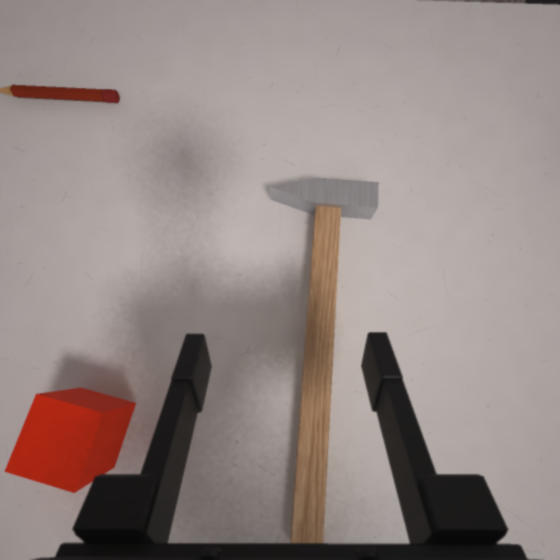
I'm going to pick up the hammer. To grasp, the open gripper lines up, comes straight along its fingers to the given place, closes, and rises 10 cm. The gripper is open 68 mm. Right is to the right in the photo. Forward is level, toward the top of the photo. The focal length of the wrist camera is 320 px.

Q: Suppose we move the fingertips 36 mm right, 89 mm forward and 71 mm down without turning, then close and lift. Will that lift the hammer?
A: Yes

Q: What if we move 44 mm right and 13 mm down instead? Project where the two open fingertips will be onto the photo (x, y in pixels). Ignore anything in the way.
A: (305, 351) and (449, 350)

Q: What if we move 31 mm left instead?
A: (139, 350) and (293, 349)

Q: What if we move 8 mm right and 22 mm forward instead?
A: (228, 301) and (378, 299)

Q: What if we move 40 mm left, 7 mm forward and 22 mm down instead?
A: (141, 337) and (273, 336)

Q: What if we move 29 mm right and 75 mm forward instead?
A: (275, 195) and (413, 193)

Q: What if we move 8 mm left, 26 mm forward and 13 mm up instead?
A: (186, 287) and (347, 285)

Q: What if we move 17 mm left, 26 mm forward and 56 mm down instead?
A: (204, 309) and (312, 308)

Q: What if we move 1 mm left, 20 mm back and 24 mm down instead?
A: (215, 393) and (352, 392)
